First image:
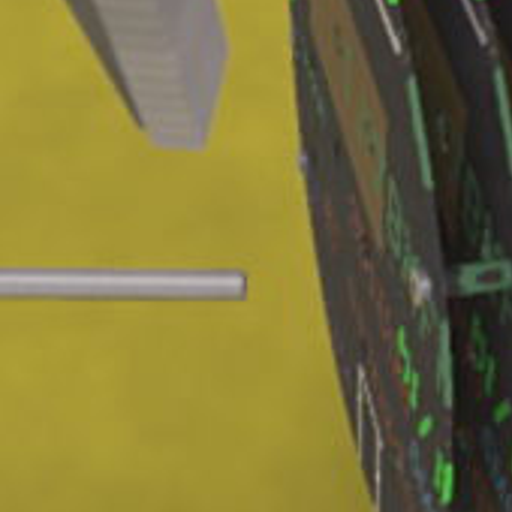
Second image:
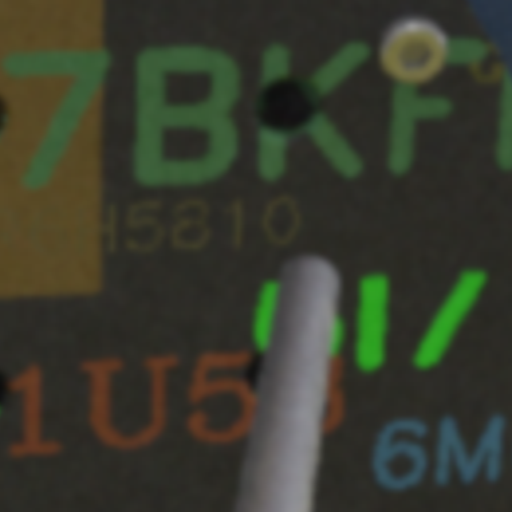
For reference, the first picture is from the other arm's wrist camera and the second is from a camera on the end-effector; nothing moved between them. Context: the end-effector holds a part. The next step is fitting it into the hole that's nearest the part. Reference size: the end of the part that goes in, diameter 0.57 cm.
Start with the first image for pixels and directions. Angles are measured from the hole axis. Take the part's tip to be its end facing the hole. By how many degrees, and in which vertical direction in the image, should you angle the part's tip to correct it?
9° up

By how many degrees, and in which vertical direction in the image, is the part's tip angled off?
9° down

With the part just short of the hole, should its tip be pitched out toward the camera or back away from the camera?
Back away from the camera

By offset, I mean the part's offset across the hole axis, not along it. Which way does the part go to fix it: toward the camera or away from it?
Toward the camera, 4.3 mm.

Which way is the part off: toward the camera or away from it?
Away from the camera, 4.3 mm.
